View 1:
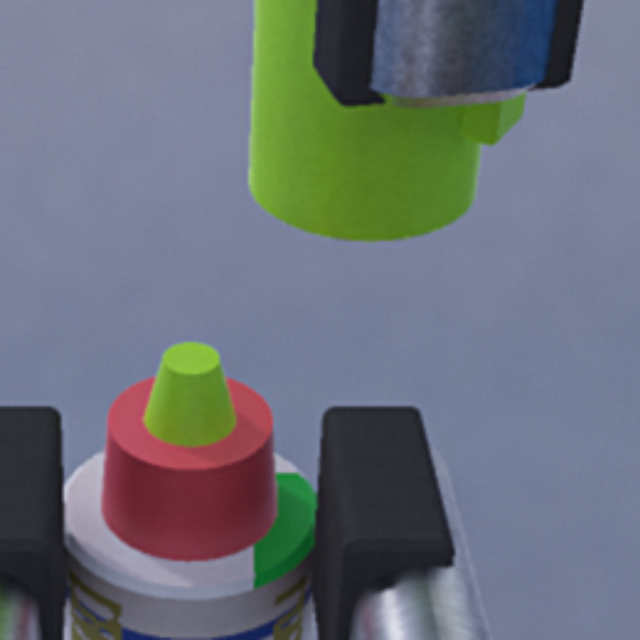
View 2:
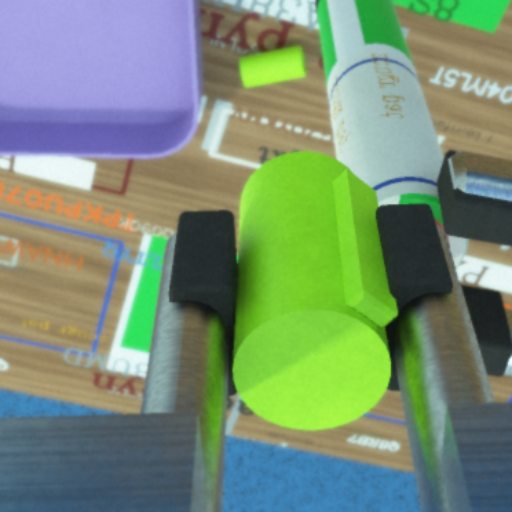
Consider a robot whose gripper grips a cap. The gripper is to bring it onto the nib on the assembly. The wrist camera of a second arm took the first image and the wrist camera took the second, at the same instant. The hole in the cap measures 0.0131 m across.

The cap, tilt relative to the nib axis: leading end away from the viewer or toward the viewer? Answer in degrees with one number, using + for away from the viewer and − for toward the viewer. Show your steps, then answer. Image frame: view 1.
If it were straight, the cap would be seen about 62° from end-on
It's seen about 62° from end-on
Its rear end leans 62 - 62 = 0°
Answer: 0
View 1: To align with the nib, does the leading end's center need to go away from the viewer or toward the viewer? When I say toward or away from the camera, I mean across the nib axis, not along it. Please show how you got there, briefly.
View 1: leading end at (361, 187), nib at (191, 358)
View 2: leading end at (302, 205), nib at (420, 293)
Let g be the gap along the axis, d the offset away from view 1's camera, and s the offset to the right in view 1
s ≈ 11.0 mm
In view 1 it looks 12.5 mm out along the axis: 0.83 g + 0.56 d - 0.03 s = 12.5
In view 2 it looks -12.4 mm across the axis (right is positive): -0.87 d + 0.5 s = -12.4
Solving: g = 1.6 mm, d = 20.6 mm
Answer: toward
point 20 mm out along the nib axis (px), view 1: (195, 66)
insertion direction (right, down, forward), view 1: [0.00, 0.77, 0.63]
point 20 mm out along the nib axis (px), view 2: (442, 388)
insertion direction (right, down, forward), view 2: [-0.01, -0.56, 0.83]
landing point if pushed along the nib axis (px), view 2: (302, 198)
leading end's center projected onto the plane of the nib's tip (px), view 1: (359, 207)
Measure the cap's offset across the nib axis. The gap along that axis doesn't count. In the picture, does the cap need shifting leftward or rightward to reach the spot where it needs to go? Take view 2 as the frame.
It needs shifting rightward.
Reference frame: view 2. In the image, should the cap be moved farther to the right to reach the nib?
Yes
